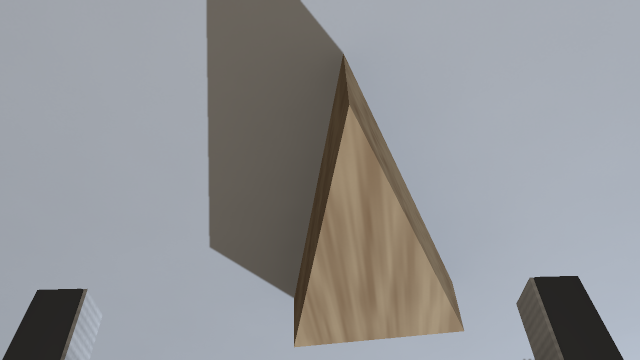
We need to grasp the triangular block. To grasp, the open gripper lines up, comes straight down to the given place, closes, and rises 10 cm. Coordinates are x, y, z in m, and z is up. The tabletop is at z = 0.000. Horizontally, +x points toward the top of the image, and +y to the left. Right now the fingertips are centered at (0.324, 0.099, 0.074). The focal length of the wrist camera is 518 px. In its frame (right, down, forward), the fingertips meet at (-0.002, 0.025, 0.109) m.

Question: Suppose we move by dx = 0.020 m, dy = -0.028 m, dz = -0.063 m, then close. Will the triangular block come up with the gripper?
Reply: No

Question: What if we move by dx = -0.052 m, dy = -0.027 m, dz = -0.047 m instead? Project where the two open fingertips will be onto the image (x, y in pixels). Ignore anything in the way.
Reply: (257, 259) and (515, 252)

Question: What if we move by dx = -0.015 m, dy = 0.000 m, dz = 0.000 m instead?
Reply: (115, 336) and (504, 326)

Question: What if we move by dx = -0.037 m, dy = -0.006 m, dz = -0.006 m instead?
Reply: (167, 356) and (500, 347)

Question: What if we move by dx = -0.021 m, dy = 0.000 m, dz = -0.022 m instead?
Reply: (141, 271) and (476, 263)
